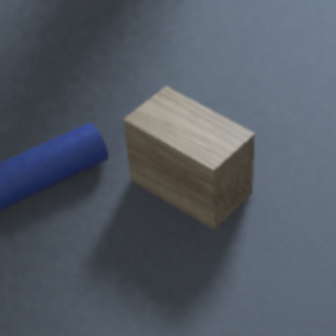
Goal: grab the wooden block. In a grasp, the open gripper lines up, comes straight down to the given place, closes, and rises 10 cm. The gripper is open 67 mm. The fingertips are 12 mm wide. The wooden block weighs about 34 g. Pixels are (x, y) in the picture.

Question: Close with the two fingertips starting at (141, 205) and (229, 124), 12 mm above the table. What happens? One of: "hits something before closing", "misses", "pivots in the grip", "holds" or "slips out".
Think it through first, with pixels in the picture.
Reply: Way in: clear.
The fingers overlap it by 26 mm from their tips.
Width at the pads: 29 mm
Once gripped, the pads press on it head-on.
Weight: about 34 g
Center of mass: (190, 157), 3 mm horizontally from the middle of where it's gripped
The pads can hold that.
Answer: holds
